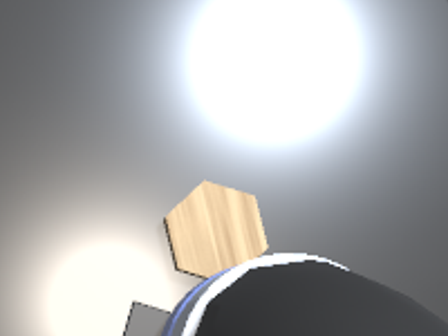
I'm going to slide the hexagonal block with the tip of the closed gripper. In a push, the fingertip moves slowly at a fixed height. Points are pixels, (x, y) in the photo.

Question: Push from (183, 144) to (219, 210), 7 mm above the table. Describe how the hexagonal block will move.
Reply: It slides, and turns clockwise by about 20° (seen from above).

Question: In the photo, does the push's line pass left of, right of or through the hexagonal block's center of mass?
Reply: Right of it

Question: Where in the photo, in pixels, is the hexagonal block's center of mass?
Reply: (214, 233)
